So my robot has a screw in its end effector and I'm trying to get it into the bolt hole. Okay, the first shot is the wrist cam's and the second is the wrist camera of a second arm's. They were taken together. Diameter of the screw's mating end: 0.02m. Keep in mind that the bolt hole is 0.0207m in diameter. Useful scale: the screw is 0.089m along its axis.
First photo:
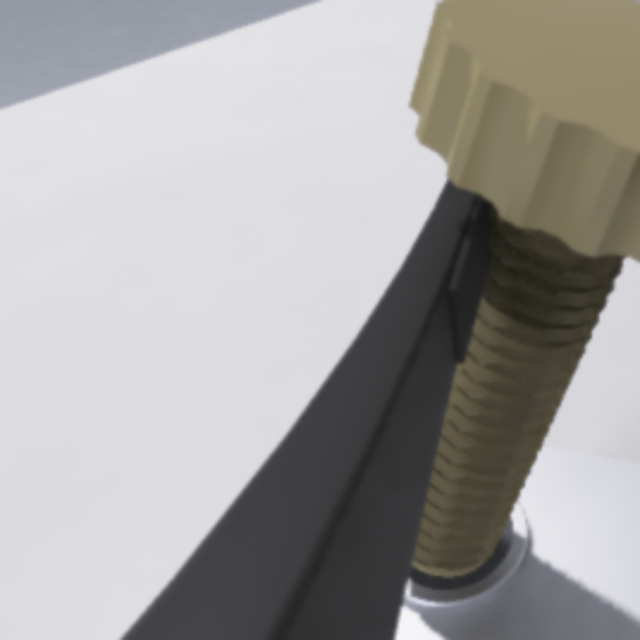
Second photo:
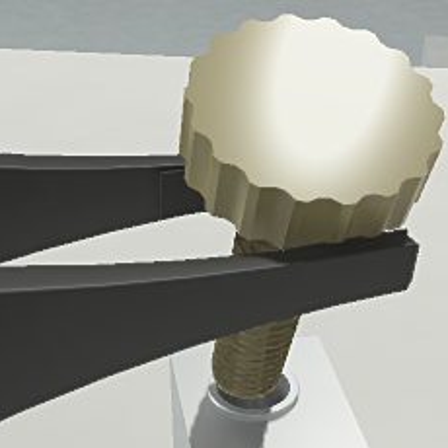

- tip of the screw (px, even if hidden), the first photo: (442, 523)
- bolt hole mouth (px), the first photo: (454, 535)
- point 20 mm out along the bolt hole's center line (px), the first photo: (441, 448)
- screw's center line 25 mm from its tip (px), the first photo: (483, 420)
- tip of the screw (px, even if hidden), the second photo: (245, 370)
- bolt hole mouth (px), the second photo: (253, 385)
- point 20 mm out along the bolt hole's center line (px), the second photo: (255, 325)
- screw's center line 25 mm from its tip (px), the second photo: (259, 315)
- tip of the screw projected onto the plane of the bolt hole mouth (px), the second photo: (244, 385)
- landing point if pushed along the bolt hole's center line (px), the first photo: (446, 546)
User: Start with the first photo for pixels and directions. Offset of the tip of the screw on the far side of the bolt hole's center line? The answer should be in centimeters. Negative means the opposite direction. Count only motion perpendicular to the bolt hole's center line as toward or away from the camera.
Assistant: -0.2
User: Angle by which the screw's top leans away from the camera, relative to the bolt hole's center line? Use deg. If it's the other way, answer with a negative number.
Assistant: -8
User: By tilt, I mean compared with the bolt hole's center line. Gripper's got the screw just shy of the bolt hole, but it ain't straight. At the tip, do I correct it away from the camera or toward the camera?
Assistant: Toward
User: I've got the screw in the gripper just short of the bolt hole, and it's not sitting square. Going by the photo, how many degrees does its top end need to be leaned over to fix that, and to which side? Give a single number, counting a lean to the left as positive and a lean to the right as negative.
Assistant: 20°
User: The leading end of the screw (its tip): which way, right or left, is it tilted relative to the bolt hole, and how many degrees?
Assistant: Left, 20°
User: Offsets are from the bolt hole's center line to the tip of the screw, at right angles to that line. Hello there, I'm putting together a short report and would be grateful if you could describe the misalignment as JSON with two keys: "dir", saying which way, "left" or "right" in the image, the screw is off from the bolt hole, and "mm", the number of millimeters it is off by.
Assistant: {"dir": "left", "mm": 2}
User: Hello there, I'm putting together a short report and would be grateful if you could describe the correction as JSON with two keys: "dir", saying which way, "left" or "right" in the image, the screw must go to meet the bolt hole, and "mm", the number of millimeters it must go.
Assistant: {"dir": "right", "mm": 2}
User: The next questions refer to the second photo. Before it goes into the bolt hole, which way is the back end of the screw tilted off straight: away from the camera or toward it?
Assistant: The back end is tilted 20° toward the camera.
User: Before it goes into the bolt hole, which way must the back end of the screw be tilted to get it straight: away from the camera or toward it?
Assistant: The back end must be tilted 20° away from the camera.
